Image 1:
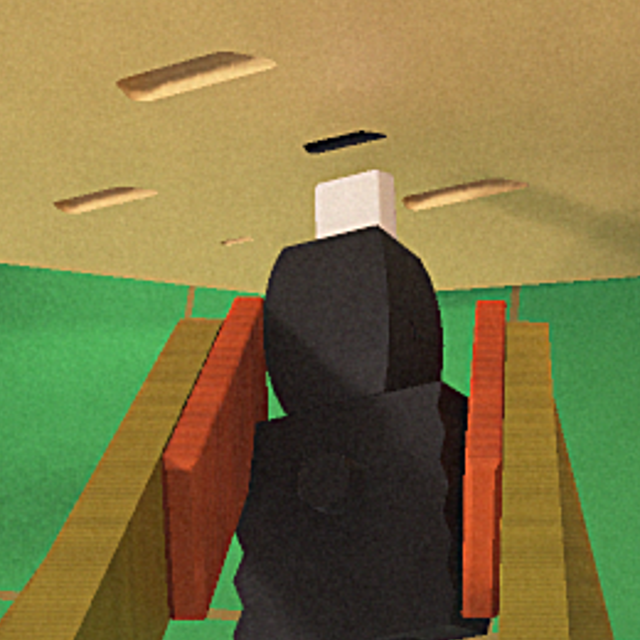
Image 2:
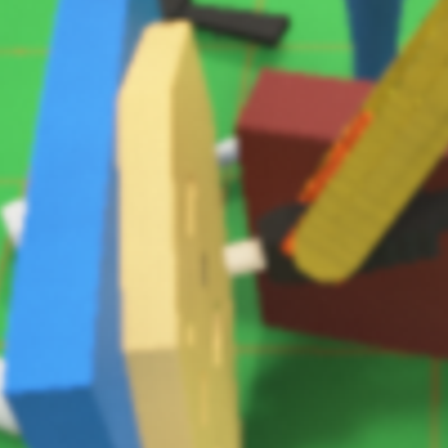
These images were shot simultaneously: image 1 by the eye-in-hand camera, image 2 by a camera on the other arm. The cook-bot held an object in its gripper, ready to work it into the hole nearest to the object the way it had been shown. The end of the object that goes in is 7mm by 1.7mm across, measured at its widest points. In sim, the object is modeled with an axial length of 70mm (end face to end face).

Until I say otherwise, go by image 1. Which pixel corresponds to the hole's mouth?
(341, 141)
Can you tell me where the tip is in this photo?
(350, 180)
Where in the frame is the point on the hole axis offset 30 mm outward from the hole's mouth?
(334, 515)
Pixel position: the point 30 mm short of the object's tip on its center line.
(363, 557)
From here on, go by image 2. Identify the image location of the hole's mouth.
(205, 270)
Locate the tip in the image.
(226, 260)
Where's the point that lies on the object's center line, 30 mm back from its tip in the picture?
(394, 221)
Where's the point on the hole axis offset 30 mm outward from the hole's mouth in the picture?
(376, 257)
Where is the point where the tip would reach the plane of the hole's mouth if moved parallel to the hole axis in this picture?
(204, 262)
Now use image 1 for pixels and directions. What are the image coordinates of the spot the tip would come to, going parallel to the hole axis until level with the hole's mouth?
(351, 136)
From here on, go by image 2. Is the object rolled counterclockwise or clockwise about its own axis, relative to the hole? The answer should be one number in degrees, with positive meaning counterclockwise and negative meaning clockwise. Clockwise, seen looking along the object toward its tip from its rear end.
-10
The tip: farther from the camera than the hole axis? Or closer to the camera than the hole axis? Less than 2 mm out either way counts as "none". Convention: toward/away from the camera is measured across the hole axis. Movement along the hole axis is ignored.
none
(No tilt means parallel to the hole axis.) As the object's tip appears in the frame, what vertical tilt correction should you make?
Tip tilted up
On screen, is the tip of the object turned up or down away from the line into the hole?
down
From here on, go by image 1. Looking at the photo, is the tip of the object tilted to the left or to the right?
To the left.
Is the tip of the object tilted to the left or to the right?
The tip is tilted to the left.
